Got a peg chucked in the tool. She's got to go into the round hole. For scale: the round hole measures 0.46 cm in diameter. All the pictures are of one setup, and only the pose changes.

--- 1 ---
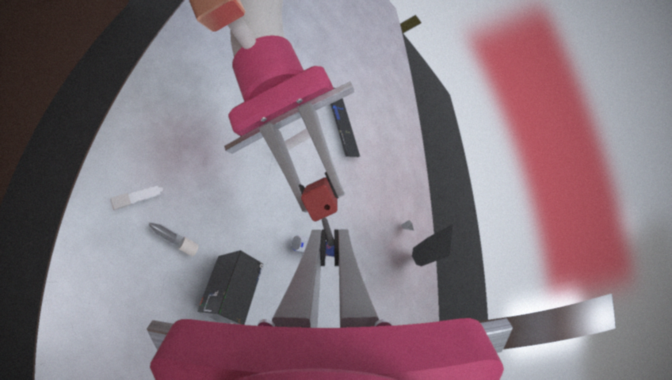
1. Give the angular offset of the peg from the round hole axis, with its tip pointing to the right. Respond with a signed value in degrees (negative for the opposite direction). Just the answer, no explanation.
-6
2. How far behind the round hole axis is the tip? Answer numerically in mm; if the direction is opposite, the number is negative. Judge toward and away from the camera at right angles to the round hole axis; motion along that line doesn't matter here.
3
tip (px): [324, 220]
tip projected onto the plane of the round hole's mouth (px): [325, 210]
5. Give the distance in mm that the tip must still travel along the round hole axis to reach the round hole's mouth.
Unclear from this far: about 7 to 30 mm. A closer look would help.

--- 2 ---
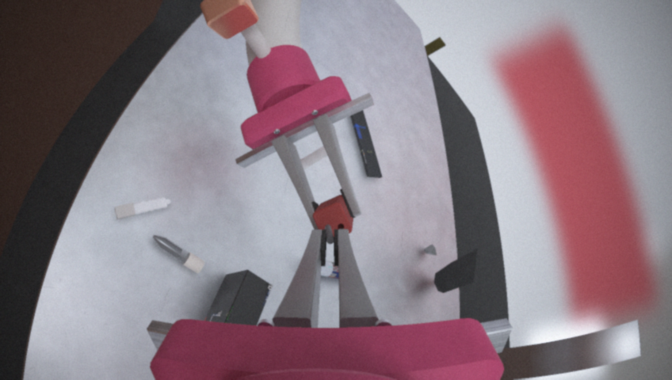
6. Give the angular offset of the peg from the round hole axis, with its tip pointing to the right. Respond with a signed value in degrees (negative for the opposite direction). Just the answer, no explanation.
-6
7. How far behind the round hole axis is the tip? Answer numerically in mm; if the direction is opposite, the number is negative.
3
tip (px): [327, 227]
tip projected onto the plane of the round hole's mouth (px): [327, 227]
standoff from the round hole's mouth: 1 mm

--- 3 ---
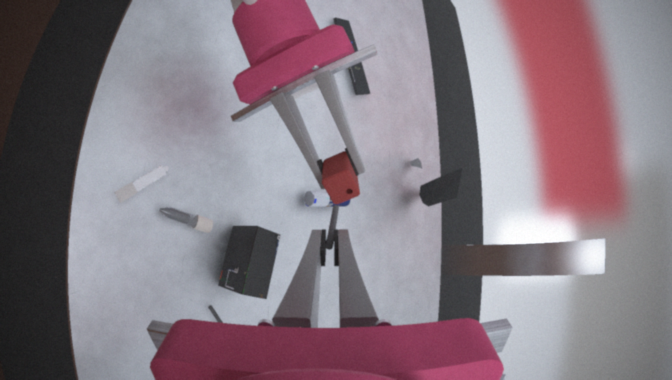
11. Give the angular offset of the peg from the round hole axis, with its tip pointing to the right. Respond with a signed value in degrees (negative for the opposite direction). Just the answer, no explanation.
5
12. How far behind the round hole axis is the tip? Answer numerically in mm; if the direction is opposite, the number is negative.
2
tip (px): [335, 207]
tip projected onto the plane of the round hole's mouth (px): [335, 194]
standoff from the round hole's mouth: 17 mm

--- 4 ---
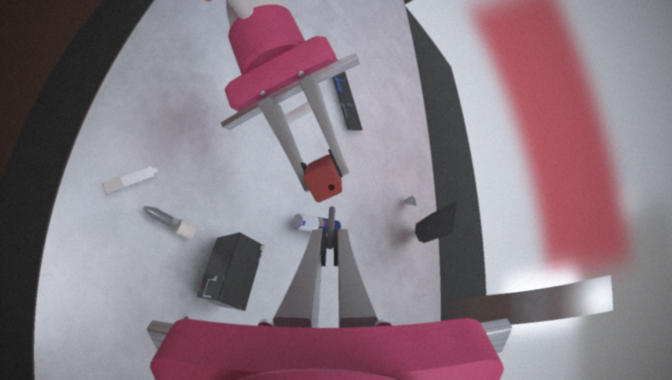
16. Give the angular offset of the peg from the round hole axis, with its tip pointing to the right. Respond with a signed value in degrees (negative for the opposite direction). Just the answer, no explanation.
1
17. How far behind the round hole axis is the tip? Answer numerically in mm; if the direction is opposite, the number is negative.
10
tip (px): [332, 208]
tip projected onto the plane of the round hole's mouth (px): [332, 201]
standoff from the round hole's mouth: 13 mm

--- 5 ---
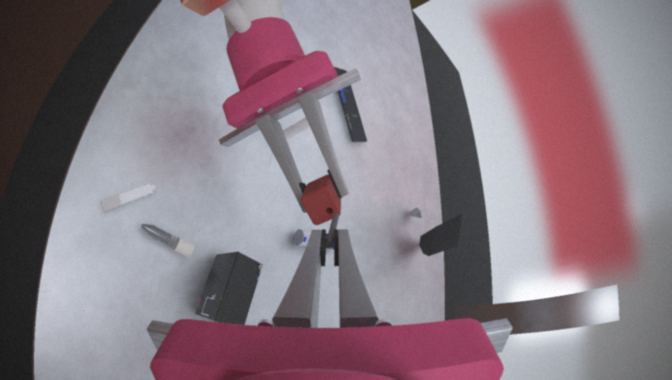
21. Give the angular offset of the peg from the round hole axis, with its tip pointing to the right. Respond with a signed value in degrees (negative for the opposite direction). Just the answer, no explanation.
4
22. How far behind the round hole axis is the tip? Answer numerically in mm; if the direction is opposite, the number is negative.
2
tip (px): [336, 215]
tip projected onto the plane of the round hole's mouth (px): [336, 214]
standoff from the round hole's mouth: 3 mm

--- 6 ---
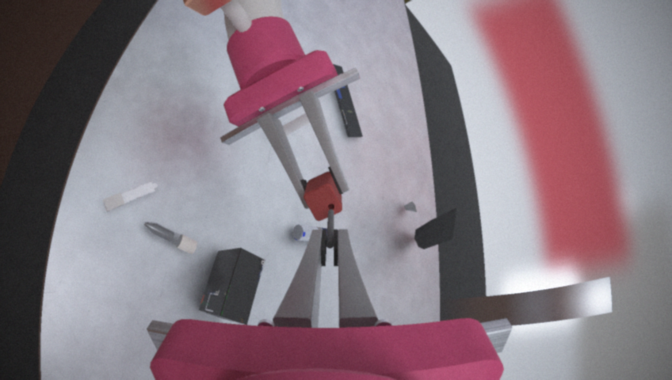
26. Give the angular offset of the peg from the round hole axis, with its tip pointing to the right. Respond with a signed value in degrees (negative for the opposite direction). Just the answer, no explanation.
0
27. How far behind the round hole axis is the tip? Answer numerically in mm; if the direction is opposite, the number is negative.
0
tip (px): [331, 212]
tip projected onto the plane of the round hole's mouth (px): [331, 206]
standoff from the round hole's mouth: 10 mm

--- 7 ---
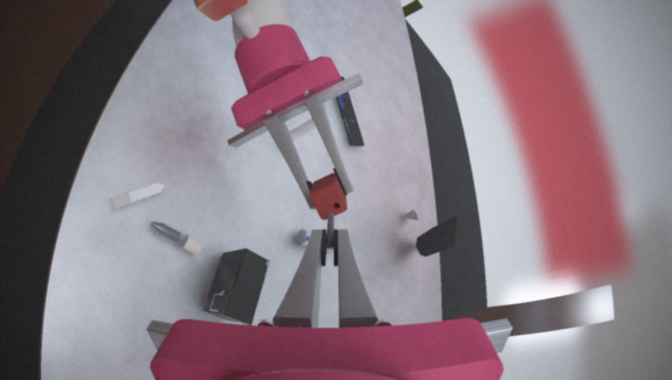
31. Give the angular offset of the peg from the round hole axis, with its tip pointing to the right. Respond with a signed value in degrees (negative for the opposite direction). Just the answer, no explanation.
0
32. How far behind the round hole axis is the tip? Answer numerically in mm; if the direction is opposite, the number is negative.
1
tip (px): [331, 214]
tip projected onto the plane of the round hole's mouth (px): [331, 207]
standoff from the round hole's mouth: 15 mm

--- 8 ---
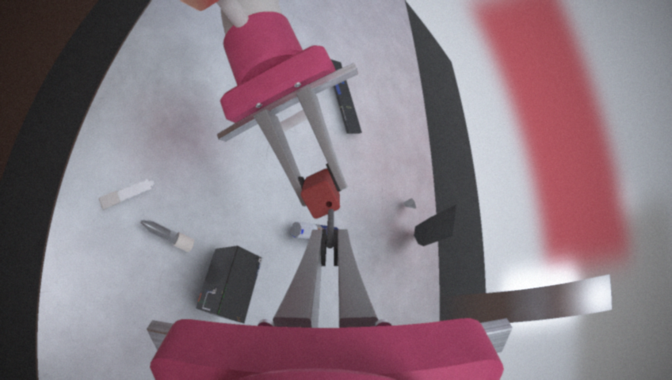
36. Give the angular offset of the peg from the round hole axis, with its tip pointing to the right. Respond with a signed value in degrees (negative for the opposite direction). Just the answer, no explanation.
0
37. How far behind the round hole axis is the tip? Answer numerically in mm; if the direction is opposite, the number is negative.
2
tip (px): [331, 211]
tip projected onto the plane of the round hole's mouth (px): [331, 207]
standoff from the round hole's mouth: 7 mm
